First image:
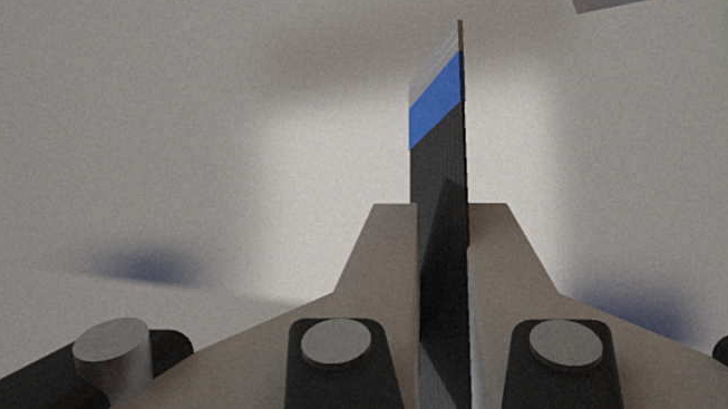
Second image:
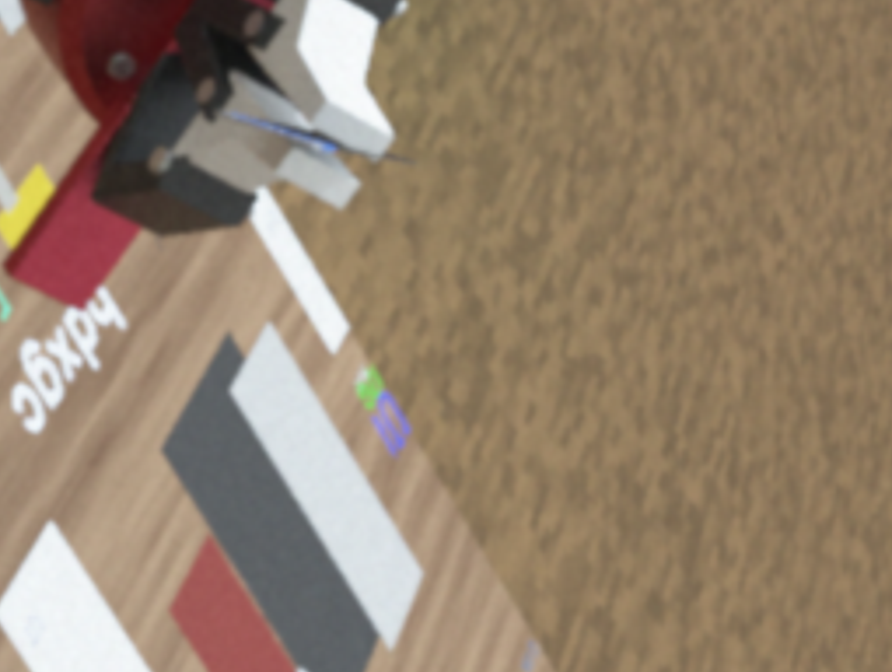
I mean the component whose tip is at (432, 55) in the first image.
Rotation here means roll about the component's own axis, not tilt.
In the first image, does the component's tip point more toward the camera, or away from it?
away
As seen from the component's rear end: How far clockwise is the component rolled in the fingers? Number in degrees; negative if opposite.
19
